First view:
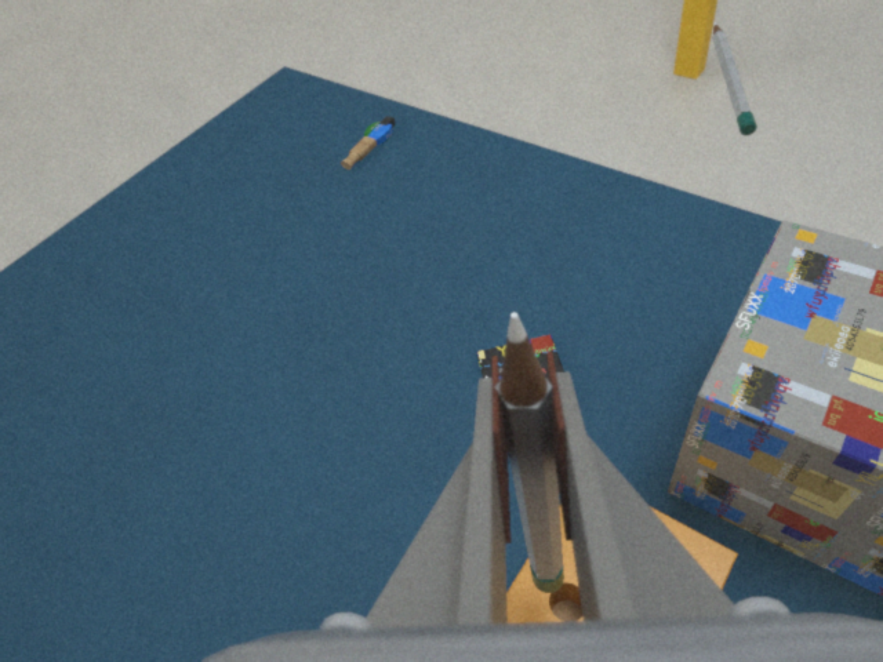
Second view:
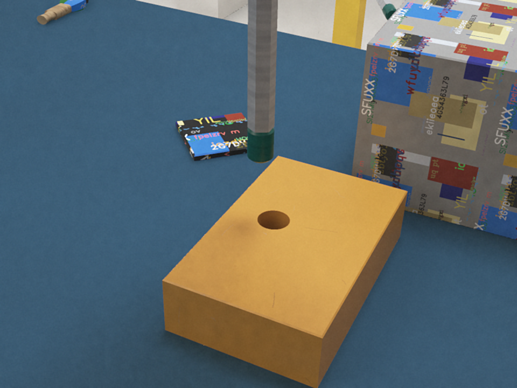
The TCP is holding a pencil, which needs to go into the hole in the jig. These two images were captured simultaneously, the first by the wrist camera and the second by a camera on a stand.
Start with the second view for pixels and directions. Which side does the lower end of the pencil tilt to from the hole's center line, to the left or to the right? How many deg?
1° right
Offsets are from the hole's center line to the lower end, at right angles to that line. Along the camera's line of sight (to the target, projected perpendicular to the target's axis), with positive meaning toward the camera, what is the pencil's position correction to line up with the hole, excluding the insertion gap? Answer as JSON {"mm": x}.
{"mm": -1}
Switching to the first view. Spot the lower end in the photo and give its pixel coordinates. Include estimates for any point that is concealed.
(548, 577)
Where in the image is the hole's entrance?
(567, 602)
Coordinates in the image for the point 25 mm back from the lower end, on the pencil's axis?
(544, 548)
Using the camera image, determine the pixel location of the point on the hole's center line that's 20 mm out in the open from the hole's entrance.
(568, 583)
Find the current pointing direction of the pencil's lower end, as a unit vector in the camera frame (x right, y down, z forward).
[0.16, 0.61, 0.78]
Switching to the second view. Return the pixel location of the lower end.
(260, 157)
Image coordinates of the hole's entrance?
(273, 219)
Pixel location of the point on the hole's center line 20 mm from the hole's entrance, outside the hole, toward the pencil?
(275, 172)
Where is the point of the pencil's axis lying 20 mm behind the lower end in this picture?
(261, 104)
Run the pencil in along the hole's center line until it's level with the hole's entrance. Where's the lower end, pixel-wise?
(258, 220)
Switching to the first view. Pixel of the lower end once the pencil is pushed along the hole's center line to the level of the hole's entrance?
(550, 602)
